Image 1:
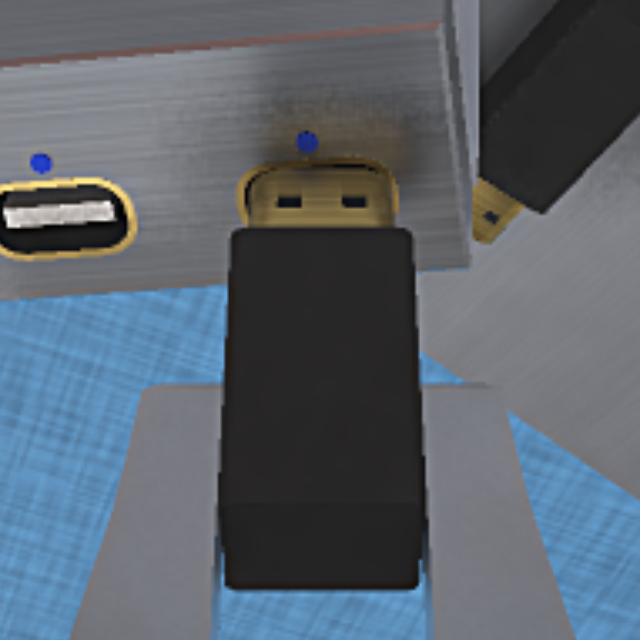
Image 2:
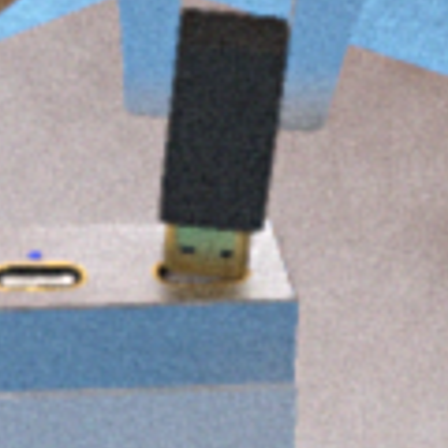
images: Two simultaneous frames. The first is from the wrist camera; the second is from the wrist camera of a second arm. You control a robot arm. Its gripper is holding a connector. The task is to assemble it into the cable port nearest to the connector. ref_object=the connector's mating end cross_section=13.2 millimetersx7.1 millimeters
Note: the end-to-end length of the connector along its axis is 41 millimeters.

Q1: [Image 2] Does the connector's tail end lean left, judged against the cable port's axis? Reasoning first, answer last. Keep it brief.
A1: Leading end at [204, 263]
30 mm back along its center line: [225, 94]
If it were straight, that would be at [211, 81]
The difference has a component of 14.8 px right
At about 6.9 px/mm, that's 14.8 / 6.9 = 2.1 mm
Its tail end leans asin(2.1 / 30) = 4° that way, so its leading end points left
Final answer: No
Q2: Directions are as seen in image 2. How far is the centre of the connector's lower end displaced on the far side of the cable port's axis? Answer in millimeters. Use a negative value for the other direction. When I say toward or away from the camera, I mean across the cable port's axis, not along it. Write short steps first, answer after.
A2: Image 2: leading end at [204, 263], cable port at [201, 271]
Image 1: leading end at [321, 196], cable port at [317, 199]
Let g be the gap along the axis, d the offset away from image 2's camera, and s the offset to the right in image 2
s ≈ 0.5 mm
In image 2 it looks 1.2 mm out along the axis: 0.88 g + 0.47 d = 1.2
In image 1 it looks -0.3 mm out along the axis: 0.57 g - 0.82 d - 0.09 s = -0.3
Solving: g = 0.9 mm, d = 0.9 mm
Final answer: 0.9
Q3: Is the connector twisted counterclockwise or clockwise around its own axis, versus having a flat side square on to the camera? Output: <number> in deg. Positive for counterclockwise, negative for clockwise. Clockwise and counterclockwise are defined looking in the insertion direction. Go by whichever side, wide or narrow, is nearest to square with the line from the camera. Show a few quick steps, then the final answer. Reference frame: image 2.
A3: Across its leading end, its midline runs from [161, 259] to [248, 268]
Square to the camera, that would run from [161, 258] to [248, 269]
So it's rolled about 2° counterclockwise
Final answer: 2
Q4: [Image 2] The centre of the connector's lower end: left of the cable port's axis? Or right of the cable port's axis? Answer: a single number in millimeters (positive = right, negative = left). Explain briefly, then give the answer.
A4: Leading end at [204, 263], cable port at [201, 271]
Gap along the axis ≈ 0.9 mm
Pushed straight in, it lands at [204, 268]
Its miss has a component of 3.2 px right
Scale that way ≈ 6.58 px/mm
Offset = 3.2 / 6.58 = 0.5 mm
Final answer: 0.5
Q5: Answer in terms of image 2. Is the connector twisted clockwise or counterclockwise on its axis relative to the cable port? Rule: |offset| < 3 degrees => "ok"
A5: Clockwise
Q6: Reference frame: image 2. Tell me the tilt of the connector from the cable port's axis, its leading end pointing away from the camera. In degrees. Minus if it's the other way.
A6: 7
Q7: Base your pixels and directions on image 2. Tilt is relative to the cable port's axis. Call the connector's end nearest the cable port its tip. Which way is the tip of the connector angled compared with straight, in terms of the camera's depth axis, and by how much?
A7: Away from the camera, 7°
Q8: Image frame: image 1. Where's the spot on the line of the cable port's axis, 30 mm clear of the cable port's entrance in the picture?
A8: [289, 411]
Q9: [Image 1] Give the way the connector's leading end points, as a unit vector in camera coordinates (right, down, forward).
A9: [0.00, -0.71, 0.71]
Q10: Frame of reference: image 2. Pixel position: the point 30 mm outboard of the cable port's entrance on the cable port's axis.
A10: [207, 89]
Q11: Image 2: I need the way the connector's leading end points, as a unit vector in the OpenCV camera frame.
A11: [-0.07, 0.82, 0.56]
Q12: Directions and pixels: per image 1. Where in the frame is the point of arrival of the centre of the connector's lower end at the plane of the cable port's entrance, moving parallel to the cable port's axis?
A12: [322, 191]
